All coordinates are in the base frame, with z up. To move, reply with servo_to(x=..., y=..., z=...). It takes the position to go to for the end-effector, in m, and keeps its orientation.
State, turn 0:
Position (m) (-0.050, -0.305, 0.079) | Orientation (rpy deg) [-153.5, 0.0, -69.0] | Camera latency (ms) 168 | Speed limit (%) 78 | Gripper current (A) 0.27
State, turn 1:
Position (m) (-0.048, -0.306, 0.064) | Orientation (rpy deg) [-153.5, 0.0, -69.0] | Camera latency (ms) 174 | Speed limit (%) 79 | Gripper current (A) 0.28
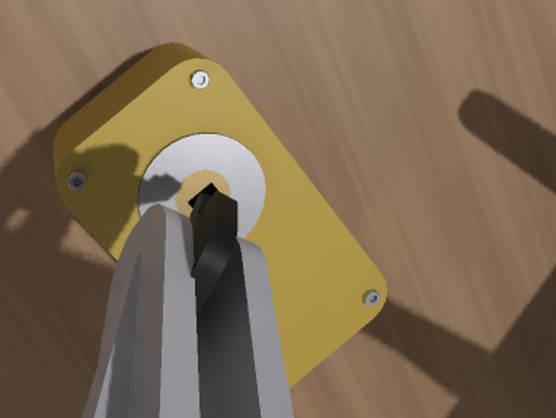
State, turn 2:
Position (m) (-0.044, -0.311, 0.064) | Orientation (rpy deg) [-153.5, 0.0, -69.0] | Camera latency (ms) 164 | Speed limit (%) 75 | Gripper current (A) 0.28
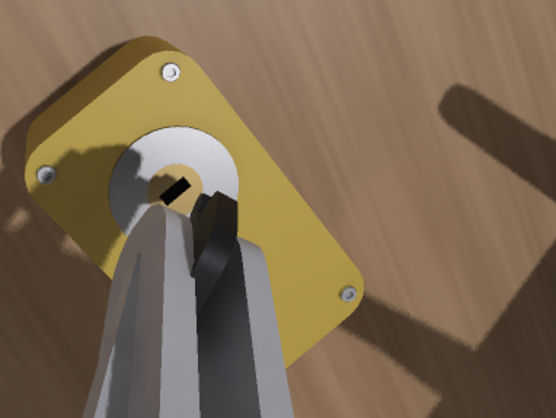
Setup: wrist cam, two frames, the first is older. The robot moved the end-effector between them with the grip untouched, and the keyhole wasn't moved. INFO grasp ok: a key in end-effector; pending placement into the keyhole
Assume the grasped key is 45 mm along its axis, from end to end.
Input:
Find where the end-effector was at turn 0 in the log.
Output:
(-0.050, -0.305, 0.079)
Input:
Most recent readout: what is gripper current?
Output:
0.28 A
